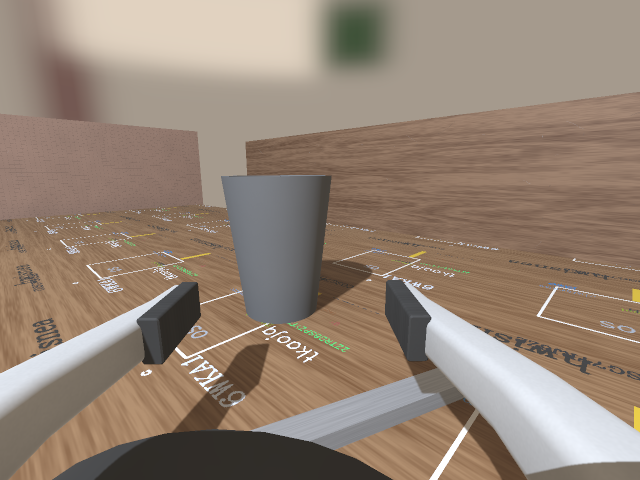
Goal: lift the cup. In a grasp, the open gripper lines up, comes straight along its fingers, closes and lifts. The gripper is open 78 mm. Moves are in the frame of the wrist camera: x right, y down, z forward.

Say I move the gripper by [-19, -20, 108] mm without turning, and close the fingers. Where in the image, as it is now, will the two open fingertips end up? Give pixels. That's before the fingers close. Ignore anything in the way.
[229, 245] and [331, 245]

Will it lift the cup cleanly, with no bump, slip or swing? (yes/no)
yes

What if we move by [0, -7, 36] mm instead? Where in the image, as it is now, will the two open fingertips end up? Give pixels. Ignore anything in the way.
[225, 273] and [371, 272]

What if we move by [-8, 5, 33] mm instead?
[208, 297] and [356, 295]

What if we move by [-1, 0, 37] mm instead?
[225, 286] and [369, 285]

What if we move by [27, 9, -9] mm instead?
[259, 327] and [458, 325]

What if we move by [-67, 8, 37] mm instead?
[101, 302] and [247, 301]

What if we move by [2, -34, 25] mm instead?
[223, 222] and [379, 221]

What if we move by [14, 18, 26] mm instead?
[246, 326] and [401, 324]

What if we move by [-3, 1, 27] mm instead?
[214, 291] and [369, 289]
